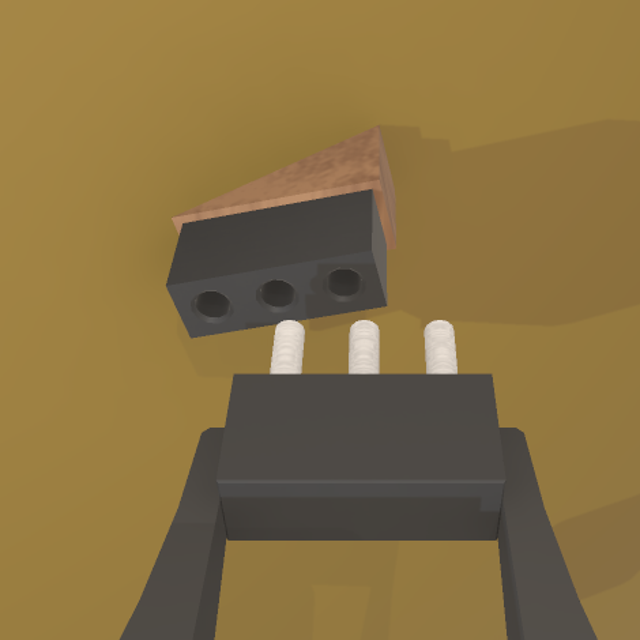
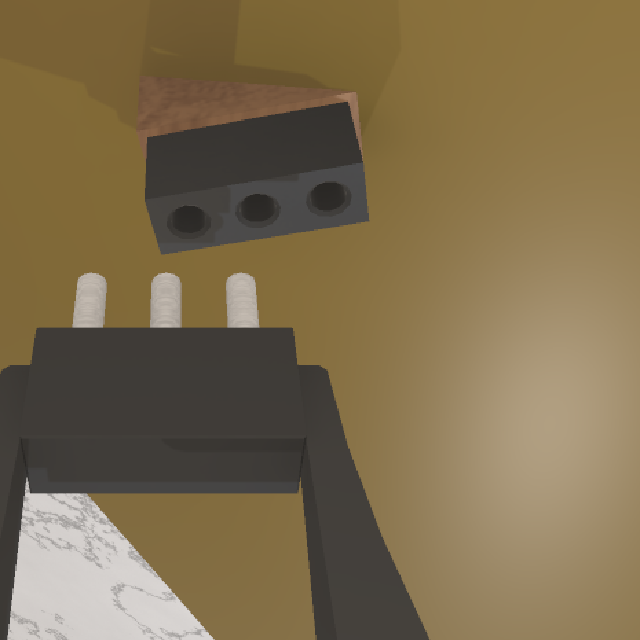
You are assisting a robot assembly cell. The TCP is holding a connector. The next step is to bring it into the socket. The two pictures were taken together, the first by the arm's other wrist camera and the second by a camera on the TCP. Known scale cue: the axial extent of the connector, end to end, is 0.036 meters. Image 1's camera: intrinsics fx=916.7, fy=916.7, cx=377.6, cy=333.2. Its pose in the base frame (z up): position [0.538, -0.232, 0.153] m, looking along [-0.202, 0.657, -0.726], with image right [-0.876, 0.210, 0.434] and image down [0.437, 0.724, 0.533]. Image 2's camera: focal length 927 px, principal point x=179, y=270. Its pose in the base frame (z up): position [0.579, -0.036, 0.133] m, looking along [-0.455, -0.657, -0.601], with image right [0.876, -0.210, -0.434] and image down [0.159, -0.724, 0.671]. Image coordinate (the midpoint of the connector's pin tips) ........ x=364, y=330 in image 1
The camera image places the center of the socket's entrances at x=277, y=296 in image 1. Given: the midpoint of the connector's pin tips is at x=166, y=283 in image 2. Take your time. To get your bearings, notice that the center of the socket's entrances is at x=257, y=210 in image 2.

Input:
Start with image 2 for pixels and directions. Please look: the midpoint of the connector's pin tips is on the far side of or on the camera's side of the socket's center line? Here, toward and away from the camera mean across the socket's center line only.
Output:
Far side
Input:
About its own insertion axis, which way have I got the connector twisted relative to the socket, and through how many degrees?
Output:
Clockwise, through 12 degrees.
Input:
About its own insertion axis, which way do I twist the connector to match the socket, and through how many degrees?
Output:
Counterclockwise, through 12 degrees.
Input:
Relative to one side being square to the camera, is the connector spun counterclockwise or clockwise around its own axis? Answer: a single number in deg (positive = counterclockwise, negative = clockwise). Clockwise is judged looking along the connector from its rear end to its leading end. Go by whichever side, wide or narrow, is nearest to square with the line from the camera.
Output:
1
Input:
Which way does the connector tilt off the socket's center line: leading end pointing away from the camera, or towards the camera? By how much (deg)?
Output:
0°
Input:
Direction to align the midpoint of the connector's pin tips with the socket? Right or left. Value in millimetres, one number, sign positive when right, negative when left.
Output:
15.7
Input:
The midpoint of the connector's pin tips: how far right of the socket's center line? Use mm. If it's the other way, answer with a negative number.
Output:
-15.7
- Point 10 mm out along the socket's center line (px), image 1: x=272, y=334
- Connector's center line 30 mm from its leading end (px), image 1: x=362, y=477
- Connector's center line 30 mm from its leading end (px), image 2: x=164, y=431
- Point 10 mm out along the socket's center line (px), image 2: x=261, y=249
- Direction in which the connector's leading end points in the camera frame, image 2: [0.00, -0.67, 0.74]
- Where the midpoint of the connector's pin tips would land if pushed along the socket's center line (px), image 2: x=167, y=229
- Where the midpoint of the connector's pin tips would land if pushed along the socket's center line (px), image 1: x=365, y=277
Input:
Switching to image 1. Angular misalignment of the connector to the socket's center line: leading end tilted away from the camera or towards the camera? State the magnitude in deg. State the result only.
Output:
0°
